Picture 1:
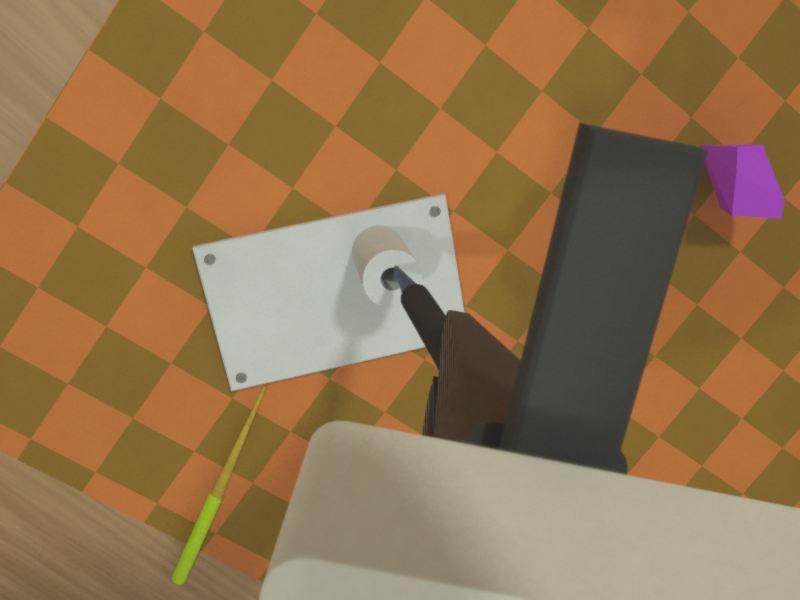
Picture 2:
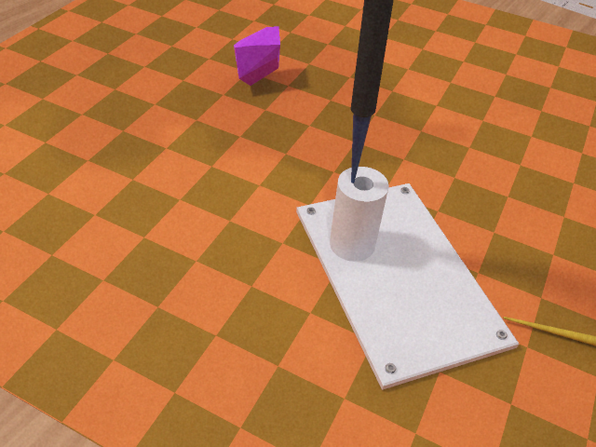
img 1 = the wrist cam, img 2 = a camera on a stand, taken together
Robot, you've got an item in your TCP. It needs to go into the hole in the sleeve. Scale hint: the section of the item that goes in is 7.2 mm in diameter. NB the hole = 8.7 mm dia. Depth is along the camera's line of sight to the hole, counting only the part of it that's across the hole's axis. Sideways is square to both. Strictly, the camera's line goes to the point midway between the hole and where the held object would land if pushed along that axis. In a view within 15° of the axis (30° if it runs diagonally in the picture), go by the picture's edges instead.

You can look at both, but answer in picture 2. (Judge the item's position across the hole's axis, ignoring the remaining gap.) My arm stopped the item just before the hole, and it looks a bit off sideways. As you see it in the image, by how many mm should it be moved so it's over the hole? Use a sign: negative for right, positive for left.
-4.5 mm
